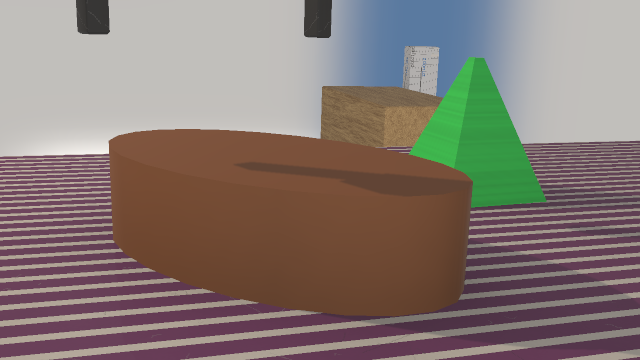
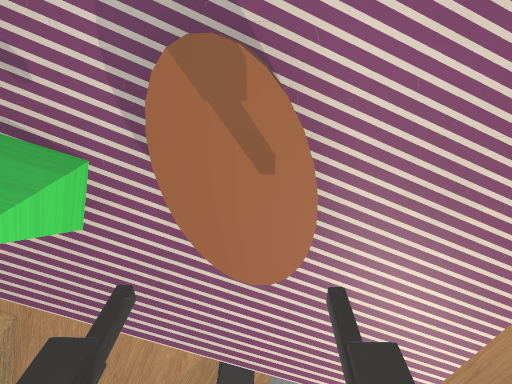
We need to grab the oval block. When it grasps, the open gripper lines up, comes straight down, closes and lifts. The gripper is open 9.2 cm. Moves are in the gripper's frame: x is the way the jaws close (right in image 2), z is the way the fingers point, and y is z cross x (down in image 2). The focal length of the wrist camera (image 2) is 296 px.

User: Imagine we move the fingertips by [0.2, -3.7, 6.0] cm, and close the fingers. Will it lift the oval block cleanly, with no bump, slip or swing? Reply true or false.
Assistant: true

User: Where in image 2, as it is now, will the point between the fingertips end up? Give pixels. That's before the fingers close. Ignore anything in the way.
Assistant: [240, 173]

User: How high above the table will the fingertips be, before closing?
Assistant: 1.8 cm
